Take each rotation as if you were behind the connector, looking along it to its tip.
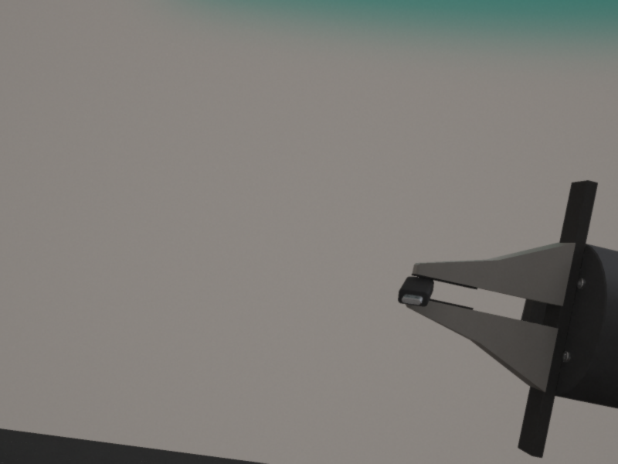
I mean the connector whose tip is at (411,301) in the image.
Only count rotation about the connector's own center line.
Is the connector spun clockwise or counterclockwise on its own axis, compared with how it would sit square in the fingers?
clockwise

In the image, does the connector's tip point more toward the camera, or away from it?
toward
